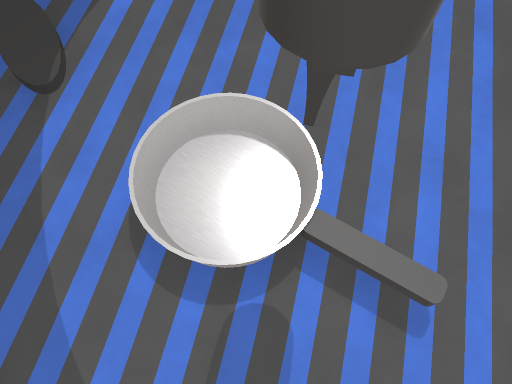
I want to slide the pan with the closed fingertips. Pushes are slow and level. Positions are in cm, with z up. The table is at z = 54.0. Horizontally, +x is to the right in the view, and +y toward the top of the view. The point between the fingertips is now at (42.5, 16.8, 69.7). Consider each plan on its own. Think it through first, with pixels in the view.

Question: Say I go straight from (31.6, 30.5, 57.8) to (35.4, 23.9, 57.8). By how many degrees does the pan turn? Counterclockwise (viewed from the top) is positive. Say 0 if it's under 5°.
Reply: Center of mass: (235, 190)
Path: (164, 68) to (201, 129)
Looking along the push, its line passes 0.2 cm right of the center of mass.
That leaves almost no lever to turn it.
Answer: 0

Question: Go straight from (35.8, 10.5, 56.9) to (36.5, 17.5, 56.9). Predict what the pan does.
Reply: Center of mass: (235, 190)
Path: (198, 290) to (212, 202)
Looking along the push, its line passes 1.5 cm left of the center of mass.
Pushing on the left turns it clockwise.
Answer: It slides, and turns clockwise by about 10° (seen from above).
